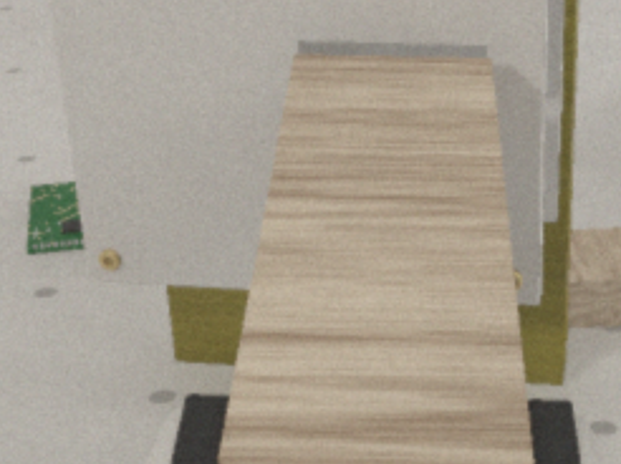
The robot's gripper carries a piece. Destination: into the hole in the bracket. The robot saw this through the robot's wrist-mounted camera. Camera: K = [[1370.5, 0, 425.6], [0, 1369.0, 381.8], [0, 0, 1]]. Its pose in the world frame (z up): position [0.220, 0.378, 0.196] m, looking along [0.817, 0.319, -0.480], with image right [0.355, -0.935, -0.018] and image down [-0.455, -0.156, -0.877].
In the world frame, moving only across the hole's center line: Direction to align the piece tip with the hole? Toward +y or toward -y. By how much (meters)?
0.001 m +y

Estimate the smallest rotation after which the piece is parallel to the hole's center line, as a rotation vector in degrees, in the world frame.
[-2, 7, -9]

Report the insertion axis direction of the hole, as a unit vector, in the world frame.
[0.98, 0.20, 0.00]

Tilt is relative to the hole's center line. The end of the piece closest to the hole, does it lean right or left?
It leans left.

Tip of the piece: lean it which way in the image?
Right

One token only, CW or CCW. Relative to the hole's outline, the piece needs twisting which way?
CCW

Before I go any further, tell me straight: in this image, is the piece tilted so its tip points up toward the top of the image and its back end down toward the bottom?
Yes

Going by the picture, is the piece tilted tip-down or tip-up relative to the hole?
tip-up

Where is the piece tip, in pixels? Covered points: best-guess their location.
(392, 88)

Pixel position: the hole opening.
(392, 79)

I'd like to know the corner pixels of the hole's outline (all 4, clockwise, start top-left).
(297, 40), (486, 45), (486, 118), (301, 112)

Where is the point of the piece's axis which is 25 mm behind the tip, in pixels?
(390, 151)

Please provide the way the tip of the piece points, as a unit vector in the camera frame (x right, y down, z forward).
[0.00, -0.59, 0.81]

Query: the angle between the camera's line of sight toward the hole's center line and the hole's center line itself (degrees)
20

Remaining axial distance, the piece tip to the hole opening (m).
0.006 m

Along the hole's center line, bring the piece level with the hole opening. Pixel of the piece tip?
(398, 79)

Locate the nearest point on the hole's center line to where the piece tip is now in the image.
(386, 89)
